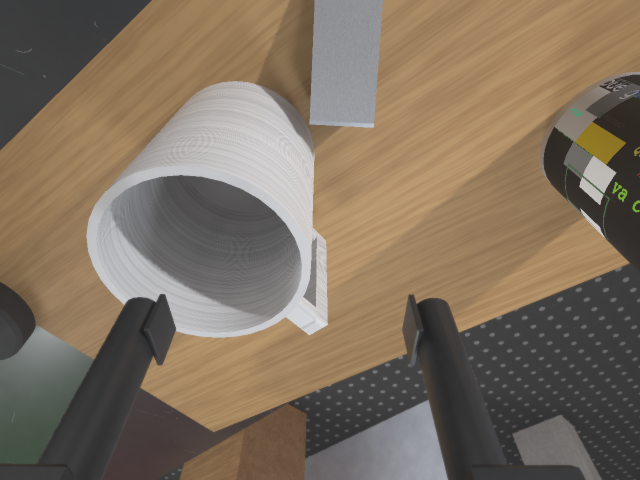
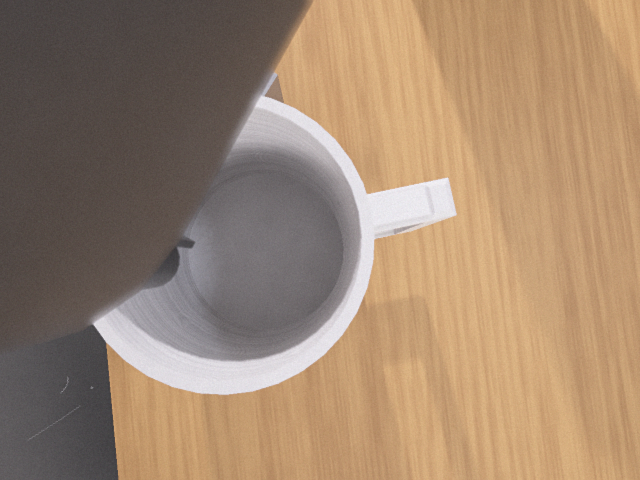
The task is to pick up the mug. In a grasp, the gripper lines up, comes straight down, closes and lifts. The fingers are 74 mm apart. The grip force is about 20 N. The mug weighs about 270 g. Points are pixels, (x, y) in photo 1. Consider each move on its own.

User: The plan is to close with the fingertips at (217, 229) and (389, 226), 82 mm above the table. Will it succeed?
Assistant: Yes

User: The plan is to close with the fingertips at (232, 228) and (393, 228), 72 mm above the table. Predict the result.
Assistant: It's held firmly, and lifts cleanly.

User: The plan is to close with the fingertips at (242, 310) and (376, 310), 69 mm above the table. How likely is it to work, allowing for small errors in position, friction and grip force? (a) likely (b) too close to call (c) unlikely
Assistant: c
